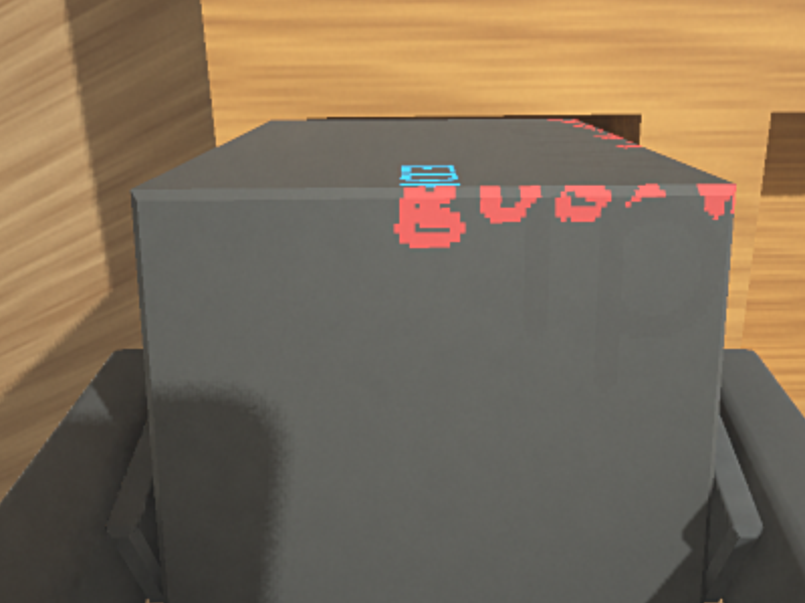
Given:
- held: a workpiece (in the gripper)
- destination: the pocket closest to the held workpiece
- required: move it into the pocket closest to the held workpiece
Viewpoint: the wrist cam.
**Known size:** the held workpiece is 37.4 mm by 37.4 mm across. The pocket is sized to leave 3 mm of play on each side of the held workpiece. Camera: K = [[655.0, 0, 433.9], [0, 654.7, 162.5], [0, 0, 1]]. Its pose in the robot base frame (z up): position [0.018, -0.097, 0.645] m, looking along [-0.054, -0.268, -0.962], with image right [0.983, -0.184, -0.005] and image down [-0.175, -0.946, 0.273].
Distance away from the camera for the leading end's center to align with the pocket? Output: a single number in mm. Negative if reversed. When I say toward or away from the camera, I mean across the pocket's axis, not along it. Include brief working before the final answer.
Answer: Leading end at (424, 263), pocket at (473, 269)
Gap along the axis ≈ 5.3 mm
Pushed straight in, it lands at (424, 247)
Its miss has a component of 24.2 px towards the camera
Scale that way ≈ 6.69 px/mm
Offset = 24.2 / 6.69 = 3.6 mm
So: +3.6
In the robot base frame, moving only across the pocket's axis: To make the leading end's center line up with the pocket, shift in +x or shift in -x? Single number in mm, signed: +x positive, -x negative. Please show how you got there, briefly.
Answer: Move right ≈ 6.5 mm, along [0.99, -0.14, 0.00]
Move away from the camera ≈ 3.6 mm, along [-0.14, -0.99, 0.00]
x: 6.5 × 0.99 + 3.6 × -0.14 = 5.9 mm
So: +5.9
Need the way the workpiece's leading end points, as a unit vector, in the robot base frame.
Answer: [-0.06, -0.10, -0.99]
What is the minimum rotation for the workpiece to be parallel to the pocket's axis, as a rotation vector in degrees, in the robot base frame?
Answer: [6, -4, 0]
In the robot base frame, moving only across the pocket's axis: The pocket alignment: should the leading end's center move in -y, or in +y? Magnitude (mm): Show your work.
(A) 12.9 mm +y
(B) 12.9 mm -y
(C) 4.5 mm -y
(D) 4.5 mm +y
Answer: Move right ≈ 6.5 mm, along [0.99, -0.14, 0.00]
Move away from the camera ≈ 3.6 mm, along [-0.14, -0.99, 0.00]
y: 6.5 × -0.14 + 3.6 × -0.99 = -4.5 mm
So: C
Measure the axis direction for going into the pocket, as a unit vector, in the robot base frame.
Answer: [0.00, 0.00, -1.00]
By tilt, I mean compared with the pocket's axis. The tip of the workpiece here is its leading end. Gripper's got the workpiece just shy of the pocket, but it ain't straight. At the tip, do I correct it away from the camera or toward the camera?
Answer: Toward
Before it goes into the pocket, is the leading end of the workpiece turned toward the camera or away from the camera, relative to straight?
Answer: away
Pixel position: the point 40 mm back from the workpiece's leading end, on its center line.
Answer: (437, 446)
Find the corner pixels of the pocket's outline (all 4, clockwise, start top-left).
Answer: (306, 117), (641, 113), (620, 403), (325, 405)
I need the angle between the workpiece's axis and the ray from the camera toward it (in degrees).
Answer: 18 degrees
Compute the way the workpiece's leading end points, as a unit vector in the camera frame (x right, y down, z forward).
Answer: [-0.04, -0.17, 0.99]
